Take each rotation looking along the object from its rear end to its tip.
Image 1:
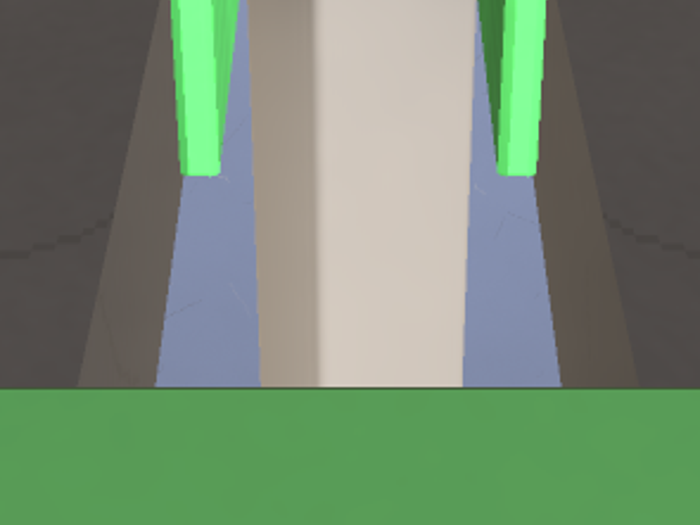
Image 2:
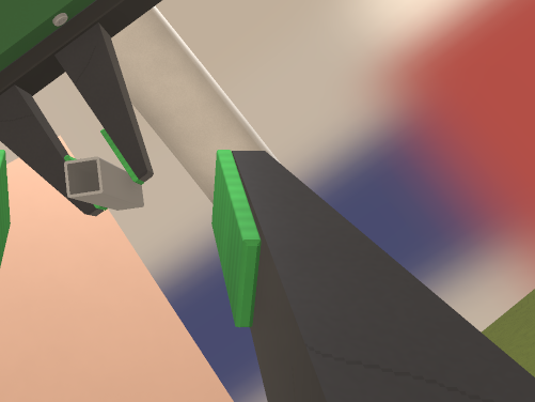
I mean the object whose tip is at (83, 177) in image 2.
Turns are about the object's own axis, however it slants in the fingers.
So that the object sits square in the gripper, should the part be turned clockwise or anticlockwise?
clockwise
